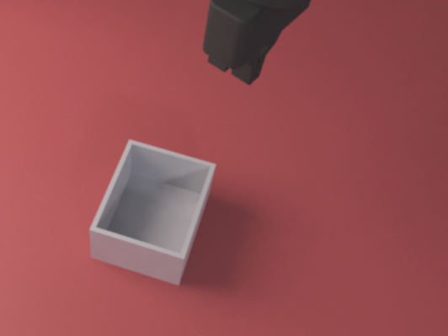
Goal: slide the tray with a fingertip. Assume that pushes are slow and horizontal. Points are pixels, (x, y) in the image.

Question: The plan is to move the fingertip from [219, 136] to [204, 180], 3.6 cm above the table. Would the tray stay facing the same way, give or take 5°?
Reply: No
